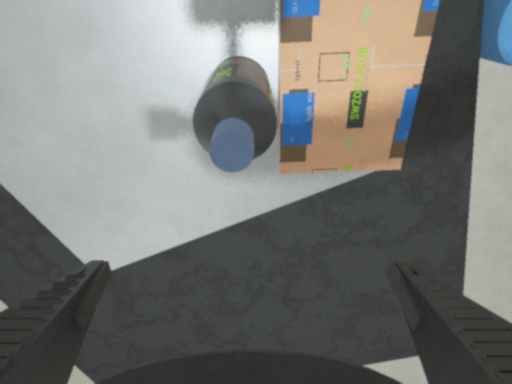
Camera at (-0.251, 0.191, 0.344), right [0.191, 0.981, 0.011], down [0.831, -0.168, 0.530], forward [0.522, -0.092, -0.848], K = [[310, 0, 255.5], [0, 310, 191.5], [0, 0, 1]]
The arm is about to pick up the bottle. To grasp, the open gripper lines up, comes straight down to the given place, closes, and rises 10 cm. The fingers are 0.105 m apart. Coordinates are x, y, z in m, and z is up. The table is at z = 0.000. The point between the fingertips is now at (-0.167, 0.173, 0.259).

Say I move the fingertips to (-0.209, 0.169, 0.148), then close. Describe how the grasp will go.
The fingers miss it, and close on air.

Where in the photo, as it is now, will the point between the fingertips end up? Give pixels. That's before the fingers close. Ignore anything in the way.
(230, 86)

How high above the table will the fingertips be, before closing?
0.148 m

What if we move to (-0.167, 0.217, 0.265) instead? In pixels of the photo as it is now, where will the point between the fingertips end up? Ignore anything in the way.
(372, 262)

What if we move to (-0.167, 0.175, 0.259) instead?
(254, 266)
